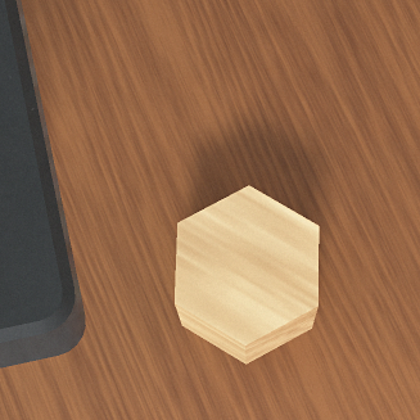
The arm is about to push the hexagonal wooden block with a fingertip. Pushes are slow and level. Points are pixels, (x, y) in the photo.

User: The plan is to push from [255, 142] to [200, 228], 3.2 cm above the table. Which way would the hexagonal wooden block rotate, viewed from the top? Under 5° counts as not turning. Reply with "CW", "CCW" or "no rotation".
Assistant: CCW
